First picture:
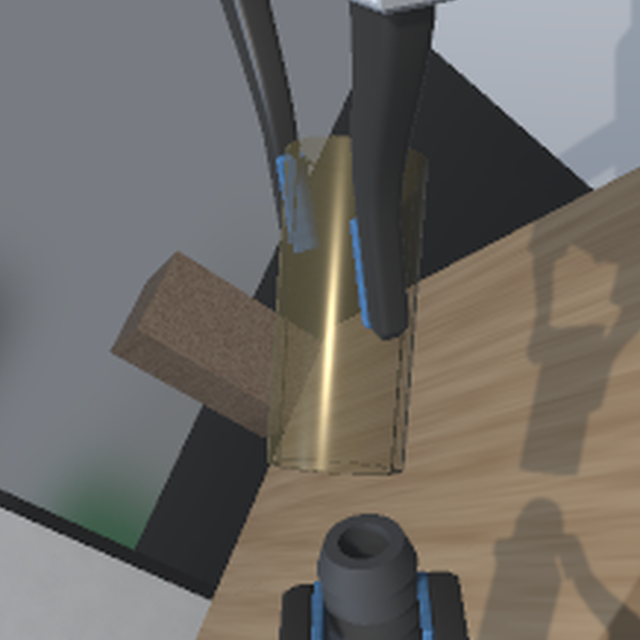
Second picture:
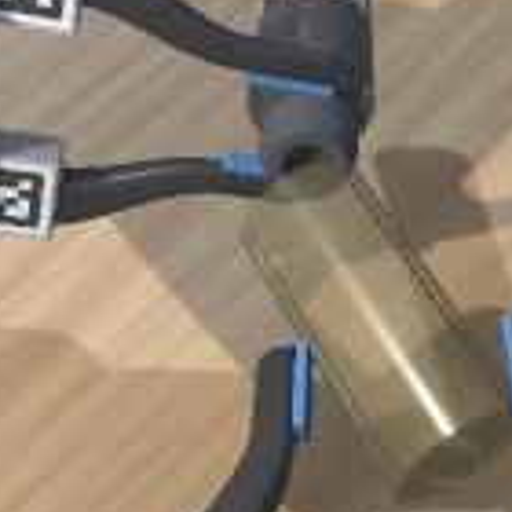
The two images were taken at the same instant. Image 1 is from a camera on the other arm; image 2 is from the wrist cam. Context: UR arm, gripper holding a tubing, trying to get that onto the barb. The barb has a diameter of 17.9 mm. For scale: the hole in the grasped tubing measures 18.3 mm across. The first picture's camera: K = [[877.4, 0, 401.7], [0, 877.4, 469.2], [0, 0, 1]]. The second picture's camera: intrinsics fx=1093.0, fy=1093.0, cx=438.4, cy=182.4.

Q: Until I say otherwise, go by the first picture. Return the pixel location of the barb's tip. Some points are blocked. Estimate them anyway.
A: (363, 540)
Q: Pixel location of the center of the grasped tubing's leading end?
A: (335, 467)
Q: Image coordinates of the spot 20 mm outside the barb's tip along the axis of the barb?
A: (350, 448)
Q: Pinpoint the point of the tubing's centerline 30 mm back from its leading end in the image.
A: (348, 275)
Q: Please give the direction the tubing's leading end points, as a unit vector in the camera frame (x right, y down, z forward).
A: [-0.08, 0.99, 0.09]
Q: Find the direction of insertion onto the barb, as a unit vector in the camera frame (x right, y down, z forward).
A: [0.08, 0.78, 0.62]
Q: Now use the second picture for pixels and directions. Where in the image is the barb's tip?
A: (307, 167)
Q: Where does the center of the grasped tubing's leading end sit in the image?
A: (302, 209)
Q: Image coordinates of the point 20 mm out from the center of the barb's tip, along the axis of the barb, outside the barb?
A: (303, 233)
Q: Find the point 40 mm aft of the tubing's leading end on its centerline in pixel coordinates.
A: (433, 409)
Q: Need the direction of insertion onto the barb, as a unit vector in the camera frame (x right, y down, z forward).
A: [-0.07, -0.54, 0.84]
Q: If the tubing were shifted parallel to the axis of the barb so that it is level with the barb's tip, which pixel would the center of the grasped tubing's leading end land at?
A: (305, 153)
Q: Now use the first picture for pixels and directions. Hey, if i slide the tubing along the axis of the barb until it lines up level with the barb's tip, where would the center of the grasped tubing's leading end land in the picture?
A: (348, 545)
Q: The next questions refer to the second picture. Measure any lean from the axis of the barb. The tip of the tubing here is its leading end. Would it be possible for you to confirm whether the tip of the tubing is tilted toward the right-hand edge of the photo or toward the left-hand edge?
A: It is tilted toward the left-hand edge.
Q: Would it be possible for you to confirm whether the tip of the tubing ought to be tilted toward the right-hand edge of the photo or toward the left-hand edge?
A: It ought to be tilted toward the right-hand edge.
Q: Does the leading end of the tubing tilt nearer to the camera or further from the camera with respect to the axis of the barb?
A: Nearer
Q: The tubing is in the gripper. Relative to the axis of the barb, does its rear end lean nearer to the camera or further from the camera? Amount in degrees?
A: Further, 18°
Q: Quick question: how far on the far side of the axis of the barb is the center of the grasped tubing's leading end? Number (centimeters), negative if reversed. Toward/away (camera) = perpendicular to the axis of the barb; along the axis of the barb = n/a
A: -0.3
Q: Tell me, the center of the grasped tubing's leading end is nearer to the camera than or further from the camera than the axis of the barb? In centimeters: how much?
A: Nearer, 0.3 cm
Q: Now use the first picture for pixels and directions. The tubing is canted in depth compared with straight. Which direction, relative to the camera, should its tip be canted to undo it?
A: Away from the camera
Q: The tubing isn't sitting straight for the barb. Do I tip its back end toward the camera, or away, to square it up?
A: Toward
